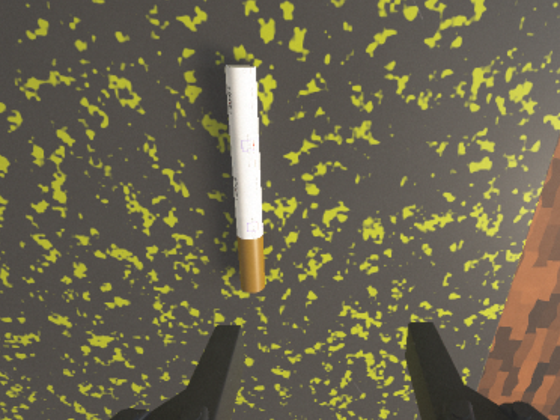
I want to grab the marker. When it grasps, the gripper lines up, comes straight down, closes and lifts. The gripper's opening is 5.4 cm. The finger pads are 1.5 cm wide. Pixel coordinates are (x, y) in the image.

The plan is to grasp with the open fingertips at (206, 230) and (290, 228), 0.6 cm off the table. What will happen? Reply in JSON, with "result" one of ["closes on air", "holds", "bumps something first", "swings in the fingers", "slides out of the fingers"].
{"result": "holds"}
